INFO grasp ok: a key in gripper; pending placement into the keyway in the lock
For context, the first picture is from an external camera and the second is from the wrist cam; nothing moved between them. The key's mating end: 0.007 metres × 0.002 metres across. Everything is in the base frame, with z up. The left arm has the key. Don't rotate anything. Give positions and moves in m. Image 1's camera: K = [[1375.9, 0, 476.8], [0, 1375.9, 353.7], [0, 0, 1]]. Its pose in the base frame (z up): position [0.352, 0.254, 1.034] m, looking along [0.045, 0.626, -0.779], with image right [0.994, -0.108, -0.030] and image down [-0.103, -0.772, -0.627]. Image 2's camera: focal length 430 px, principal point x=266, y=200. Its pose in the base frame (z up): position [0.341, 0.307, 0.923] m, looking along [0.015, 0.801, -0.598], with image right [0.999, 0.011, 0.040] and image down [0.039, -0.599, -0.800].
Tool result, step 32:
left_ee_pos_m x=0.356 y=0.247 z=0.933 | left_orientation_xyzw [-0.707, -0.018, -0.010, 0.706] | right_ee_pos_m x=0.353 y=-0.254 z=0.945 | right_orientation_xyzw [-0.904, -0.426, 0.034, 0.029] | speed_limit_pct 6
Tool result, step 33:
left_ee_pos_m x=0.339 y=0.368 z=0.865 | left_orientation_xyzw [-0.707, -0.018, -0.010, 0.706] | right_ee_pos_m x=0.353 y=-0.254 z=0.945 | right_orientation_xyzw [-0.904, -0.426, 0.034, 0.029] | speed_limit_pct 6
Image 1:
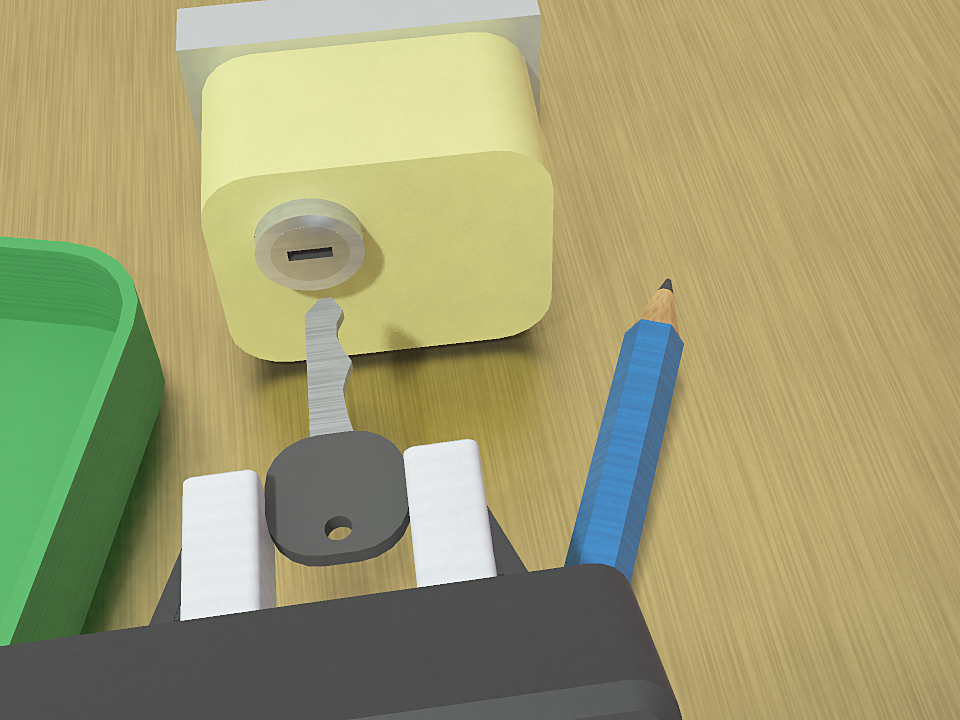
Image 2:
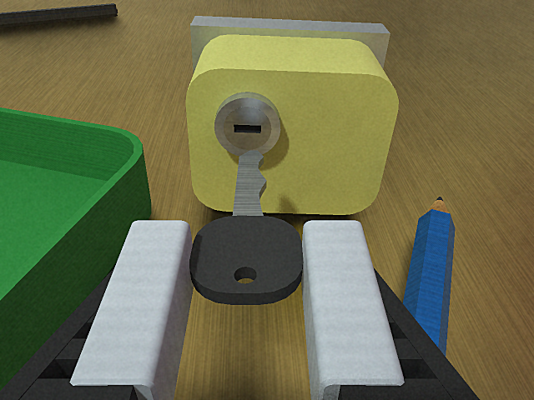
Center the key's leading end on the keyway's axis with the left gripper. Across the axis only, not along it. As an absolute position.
x=0.337 y=0.368 z=0.868

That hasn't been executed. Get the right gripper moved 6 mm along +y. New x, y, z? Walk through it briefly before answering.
Now at x=0.353 y=-0.254 z=0.945
Move by x=0.000 y=0.006 z=0.000
x: 0.353 + 0.000 = 0.353
y: -0.254 + 0.006 = -0.248
z: 0.945 + 0.000 = 0.945
Final answer: x=0.353 y=-0.248 z=0.945
